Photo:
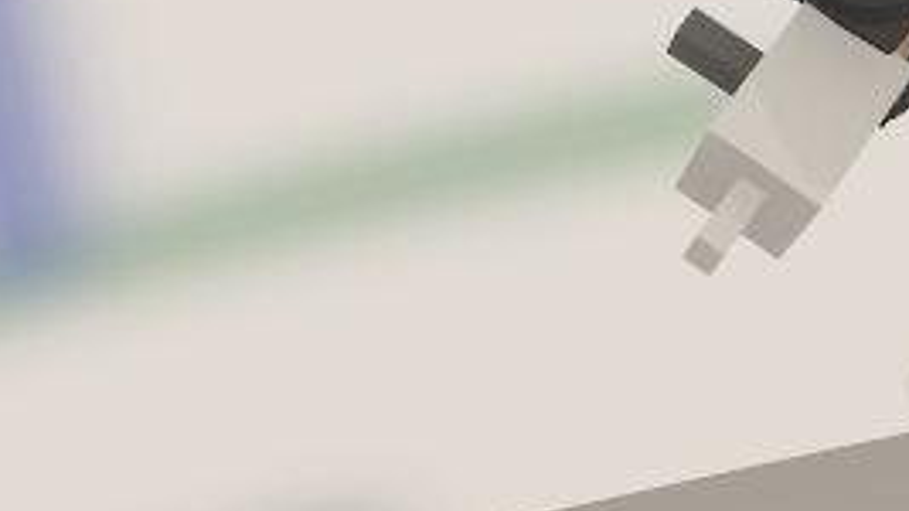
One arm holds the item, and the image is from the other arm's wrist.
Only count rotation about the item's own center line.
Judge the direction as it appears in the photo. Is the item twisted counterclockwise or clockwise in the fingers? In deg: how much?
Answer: Clockwise, 16 degrees
